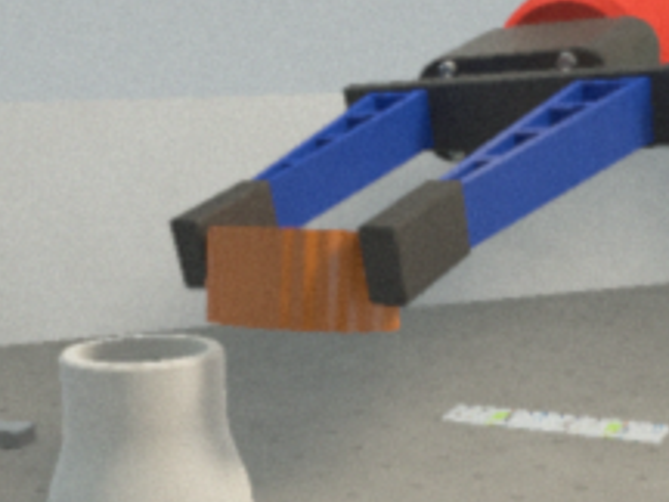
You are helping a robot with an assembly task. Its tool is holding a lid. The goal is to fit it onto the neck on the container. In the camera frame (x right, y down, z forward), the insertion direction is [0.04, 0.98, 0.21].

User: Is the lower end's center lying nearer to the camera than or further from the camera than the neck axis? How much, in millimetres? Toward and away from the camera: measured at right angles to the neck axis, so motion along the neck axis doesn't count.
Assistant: Can't tell exactly from this view: somewhere between 2 mm nearer and 12 mm further. I'd look again from closer, or from another side.
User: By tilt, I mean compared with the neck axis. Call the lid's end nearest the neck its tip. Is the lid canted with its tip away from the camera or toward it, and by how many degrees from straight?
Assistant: Tip toward the camera, 6°
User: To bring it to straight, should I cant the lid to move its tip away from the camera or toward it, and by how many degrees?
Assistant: Tip away from the camera, 6°
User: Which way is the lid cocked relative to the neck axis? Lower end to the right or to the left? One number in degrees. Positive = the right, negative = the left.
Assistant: -4
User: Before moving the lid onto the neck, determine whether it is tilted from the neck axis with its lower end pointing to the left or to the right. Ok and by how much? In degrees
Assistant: left, 4°
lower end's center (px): (301, 323)
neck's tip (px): (141, 349)
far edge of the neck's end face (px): (146, 334)
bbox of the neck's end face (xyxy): [63, 334, 220, 366]
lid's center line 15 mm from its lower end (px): (304, 252)
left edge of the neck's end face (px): (63, 352)
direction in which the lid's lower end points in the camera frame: [-0.04, 0.99, 0.11]
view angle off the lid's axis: 86°
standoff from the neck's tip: 4 mm
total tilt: 7°
